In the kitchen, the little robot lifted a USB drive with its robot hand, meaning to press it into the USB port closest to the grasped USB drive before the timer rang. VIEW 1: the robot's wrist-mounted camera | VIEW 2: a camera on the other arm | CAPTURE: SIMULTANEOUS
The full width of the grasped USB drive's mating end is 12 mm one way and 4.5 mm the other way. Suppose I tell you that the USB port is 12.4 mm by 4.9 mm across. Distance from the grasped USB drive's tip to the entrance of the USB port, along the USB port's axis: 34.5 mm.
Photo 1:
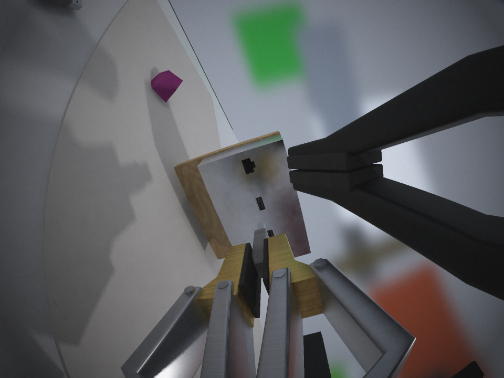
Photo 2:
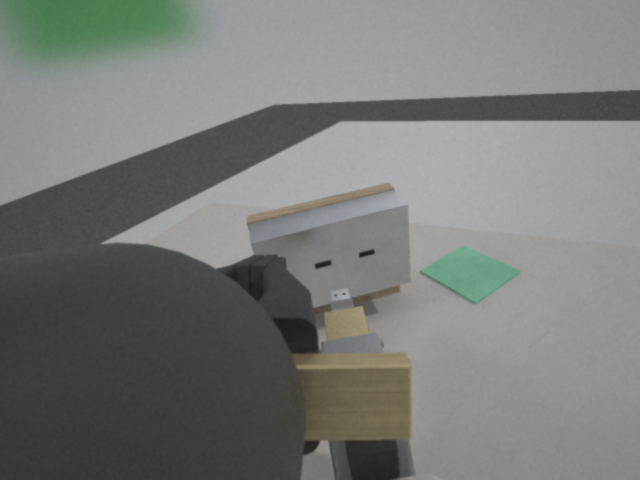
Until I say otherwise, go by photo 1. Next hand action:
Tilt the USB drive's tail end 2 degrees to the right and 7 degrees further from the camera, pivoting on its tip. Move the USB drive 0.7 mm to the left and 3.5 mm nearer to the camera. Then slide it straight in.
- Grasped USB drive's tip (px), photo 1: (263, 229)
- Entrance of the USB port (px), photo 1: (260, 203)
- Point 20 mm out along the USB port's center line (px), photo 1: (261, 215)
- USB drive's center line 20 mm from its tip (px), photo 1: (262, 244)
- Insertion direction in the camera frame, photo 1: [0.00, -0.36, 0.93]
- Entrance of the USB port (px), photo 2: (323, 264)
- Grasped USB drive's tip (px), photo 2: (339, 291)
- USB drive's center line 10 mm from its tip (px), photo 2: (341, 301)
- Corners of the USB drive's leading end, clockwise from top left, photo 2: (329, 290), (348, 287), (348, 292), (330, 295)
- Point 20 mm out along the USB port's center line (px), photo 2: (329, 280)
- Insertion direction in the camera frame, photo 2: [-0.20, -0.48, 0.86]
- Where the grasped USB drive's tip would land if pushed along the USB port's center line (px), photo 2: (327, 263)
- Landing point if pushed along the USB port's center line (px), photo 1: (261, 207)
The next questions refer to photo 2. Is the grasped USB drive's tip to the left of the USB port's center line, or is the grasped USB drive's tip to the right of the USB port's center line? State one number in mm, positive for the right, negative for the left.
3.5
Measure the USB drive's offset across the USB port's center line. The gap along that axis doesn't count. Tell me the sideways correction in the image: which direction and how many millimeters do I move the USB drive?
Left, 3.5 mm
